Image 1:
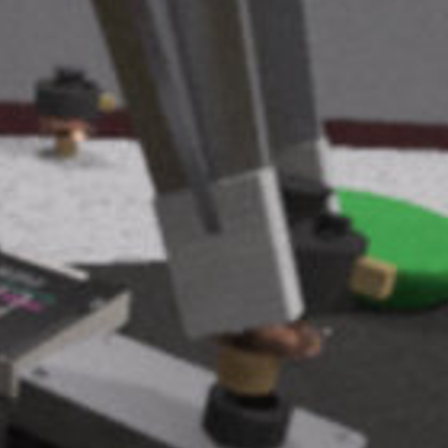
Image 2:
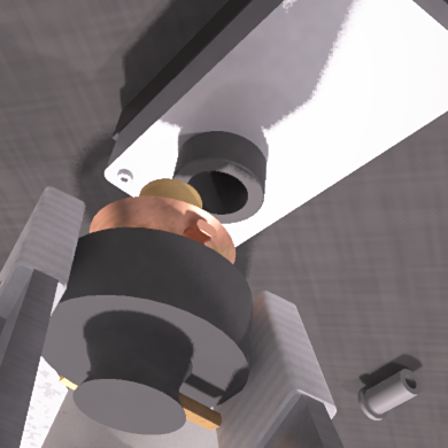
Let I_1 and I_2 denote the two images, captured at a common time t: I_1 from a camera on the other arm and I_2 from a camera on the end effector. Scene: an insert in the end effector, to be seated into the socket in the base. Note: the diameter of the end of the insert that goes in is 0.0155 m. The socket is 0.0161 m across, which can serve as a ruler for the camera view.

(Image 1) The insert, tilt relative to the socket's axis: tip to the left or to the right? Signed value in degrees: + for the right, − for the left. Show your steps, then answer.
Tip at (243, 381)
30 mm back along its center line: (270, 267)
If it were straight, that would be at (269, 267)
The difference has a component of 1.0 px to the right
At about 4.25 px/mm, that's 1.0 / 4.25 = 0.2 mm
Its back end leans asin(0.2 / 30) = 0° that way
Answer: 0
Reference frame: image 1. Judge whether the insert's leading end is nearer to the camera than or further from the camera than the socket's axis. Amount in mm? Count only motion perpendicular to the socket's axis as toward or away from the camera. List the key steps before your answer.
Image 1: tip at (243, 381), socket at (251, 397)
Image 2: tip at (170, 199), socket at (216, 193)
Let g be the gap along the axis, d the offset away from image 1's camera, and s the offset to the right in image 1
s ≈ -3.0 mm
In image 1 it looks 3.5 mm out along the axis: 0.9 g + 0.44 d = 3.5
In image 2 it looks -10.7 mm across the axis (right is positive): 0.98 d - 0.21 s = -10.7
Solving: g = 9.5 mm, d = -11.6 mm
Answer: Nearer, 11.6 mm
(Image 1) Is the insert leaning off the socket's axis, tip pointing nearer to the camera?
Yes
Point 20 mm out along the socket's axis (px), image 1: (267, 329)
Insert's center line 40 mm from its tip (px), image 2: (139, 355)
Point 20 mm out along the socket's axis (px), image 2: (206, 255)
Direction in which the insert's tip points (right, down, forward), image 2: [0.18, -0.63, 0.76]
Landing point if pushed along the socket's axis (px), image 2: (177, 171)
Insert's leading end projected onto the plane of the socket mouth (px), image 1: (236, 413)
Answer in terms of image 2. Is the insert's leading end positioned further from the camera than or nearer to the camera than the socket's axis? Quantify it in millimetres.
Nearer, 4.8 mm
